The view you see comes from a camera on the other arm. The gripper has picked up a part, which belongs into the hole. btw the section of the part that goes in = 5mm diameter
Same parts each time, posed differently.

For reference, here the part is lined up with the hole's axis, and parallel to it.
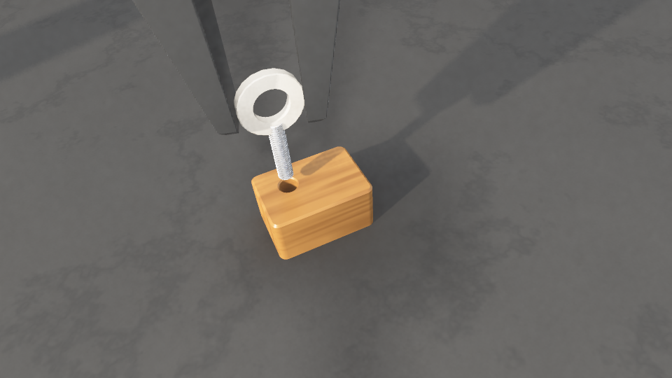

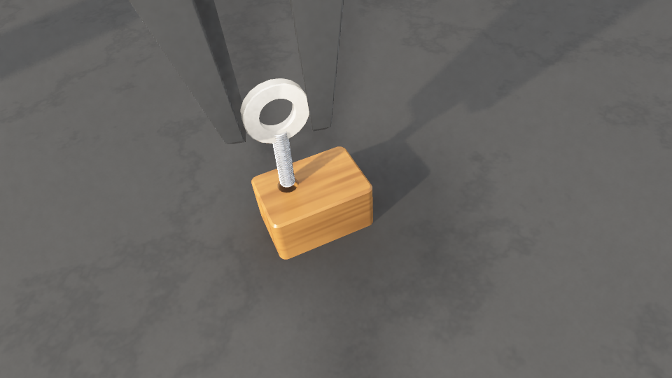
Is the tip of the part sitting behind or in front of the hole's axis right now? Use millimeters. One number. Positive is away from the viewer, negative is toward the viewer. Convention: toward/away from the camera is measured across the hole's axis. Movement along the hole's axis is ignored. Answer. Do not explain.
0.0
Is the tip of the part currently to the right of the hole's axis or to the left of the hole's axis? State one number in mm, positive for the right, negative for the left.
0.0
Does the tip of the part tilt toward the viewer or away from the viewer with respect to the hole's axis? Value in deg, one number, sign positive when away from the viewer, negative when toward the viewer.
-0.1
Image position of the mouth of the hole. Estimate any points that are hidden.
(288, 184)
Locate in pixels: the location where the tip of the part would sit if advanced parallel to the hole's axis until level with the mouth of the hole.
(288, 184)
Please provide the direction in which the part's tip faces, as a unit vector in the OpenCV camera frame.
[0.04, 0.69, 0.72]
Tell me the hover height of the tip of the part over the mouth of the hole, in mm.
1.2

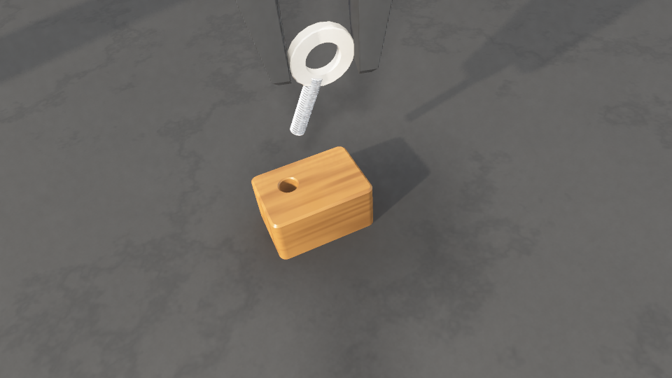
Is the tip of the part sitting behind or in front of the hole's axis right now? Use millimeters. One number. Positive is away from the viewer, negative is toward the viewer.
+10.0
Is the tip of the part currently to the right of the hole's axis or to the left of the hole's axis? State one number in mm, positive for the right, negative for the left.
+6.2
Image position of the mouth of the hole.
(288, 184)
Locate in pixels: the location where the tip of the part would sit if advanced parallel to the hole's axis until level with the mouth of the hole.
(302, 160)
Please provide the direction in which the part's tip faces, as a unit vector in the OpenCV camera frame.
[-0.30, 0.66, 0.69]
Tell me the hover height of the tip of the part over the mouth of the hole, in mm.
13.1

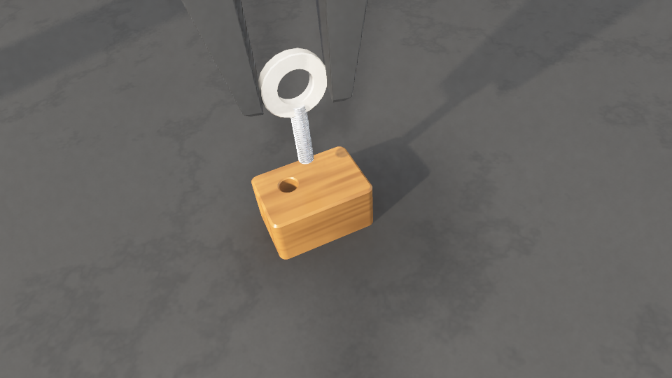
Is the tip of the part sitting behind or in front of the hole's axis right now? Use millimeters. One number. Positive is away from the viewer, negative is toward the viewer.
+1.6
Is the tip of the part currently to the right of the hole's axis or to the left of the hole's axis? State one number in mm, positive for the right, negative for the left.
+7.2
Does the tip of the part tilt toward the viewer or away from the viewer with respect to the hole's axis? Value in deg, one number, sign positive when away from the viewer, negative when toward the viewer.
0.0
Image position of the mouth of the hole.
(288, 184)
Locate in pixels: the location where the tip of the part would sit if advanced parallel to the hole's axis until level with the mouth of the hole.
(309, 177)
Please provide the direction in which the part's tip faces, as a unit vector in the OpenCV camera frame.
[0.08, 0.68, 0.73]
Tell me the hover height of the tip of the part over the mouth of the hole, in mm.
8.2
